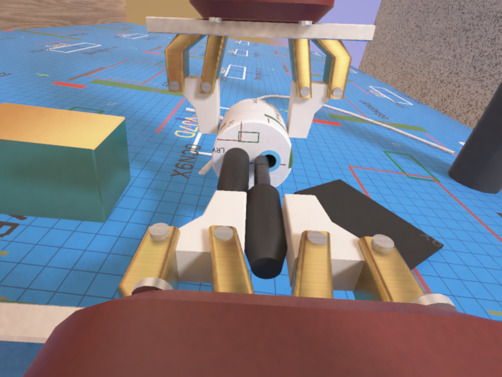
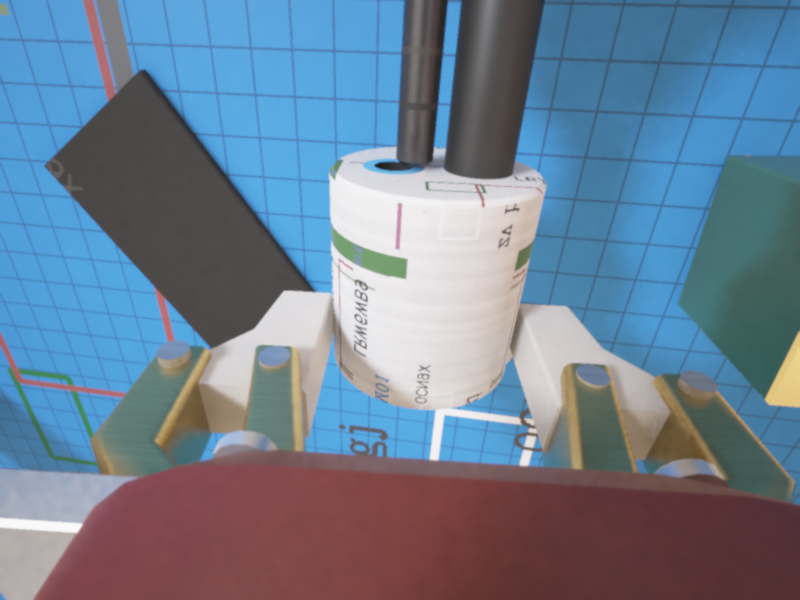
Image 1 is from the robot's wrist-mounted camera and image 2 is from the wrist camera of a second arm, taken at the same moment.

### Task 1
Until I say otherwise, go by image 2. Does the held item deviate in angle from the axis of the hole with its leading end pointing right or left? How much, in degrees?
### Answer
0°
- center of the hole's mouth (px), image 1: [268, 161]
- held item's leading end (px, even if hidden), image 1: [261, 160]
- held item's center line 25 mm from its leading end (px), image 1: [262, 190]
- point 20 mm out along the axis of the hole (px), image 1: [271, 183]
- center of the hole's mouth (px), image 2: [393, 166]
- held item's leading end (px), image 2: [414, 164]
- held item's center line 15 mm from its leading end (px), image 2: [421, 65]
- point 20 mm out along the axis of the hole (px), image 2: [400, 30]
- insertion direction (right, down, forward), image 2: [-0.04, 0.86, 0.50]
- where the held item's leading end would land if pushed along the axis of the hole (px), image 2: [413, 167]
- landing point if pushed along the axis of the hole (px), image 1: [261, 160]
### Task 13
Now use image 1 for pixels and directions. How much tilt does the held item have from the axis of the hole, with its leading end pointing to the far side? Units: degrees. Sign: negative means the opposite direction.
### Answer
0
